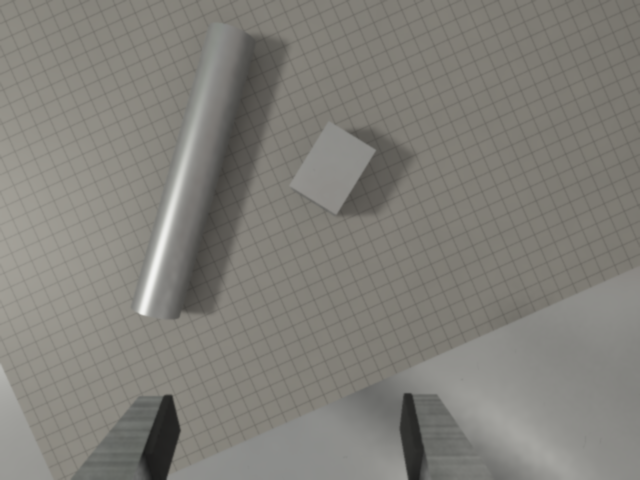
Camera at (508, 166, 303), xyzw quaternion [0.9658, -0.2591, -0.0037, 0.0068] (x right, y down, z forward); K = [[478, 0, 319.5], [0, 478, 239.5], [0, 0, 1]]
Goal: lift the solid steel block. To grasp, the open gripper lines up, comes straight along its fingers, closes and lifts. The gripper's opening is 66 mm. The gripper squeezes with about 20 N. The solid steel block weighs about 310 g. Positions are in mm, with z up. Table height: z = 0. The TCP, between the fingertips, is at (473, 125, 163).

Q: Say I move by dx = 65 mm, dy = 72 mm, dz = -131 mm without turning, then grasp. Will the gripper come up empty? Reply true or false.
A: true

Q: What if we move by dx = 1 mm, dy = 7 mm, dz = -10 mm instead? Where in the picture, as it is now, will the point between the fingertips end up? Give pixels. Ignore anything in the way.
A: (282, 377)

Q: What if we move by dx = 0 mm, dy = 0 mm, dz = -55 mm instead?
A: (298, 361)
